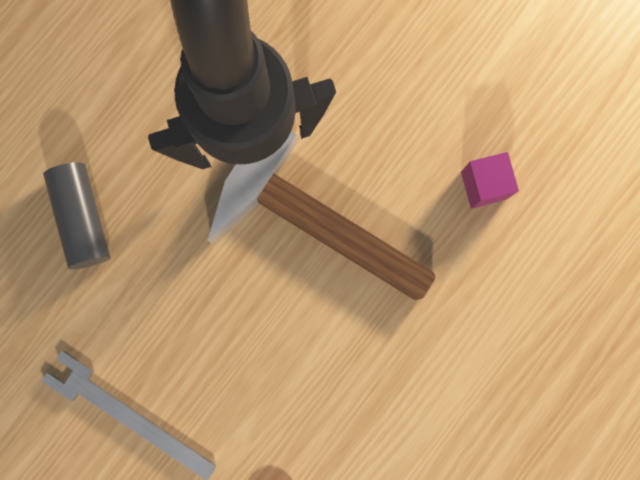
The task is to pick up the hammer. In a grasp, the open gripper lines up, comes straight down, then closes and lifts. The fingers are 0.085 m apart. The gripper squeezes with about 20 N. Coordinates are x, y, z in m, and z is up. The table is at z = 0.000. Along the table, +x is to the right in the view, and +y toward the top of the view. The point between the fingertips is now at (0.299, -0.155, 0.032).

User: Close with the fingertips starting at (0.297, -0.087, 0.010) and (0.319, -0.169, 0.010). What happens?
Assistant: A finger hits the hammer on the way in.
